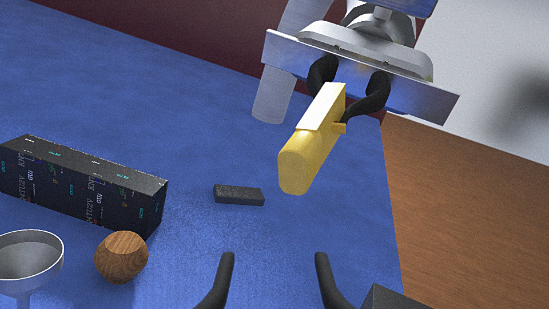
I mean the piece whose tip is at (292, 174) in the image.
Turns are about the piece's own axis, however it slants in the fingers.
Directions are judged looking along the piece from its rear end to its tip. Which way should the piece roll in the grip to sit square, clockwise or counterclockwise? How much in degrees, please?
counterclockwise, 17°
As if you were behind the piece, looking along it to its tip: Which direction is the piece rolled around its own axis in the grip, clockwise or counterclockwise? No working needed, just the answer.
clockwise
